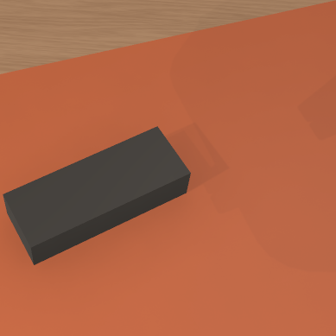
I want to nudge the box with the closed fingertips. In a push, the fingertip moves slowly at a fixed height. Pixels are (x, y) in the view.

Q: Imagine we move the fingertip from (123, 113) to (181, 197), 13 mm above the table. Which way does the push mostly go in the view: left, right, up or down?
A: down

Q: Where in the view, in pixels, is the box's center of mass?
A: (97, 193)

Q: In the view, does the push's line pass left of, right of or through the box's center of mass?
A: Right of it

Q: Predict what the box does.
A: It slides, and turns clockwise by about 45° (seen from above).
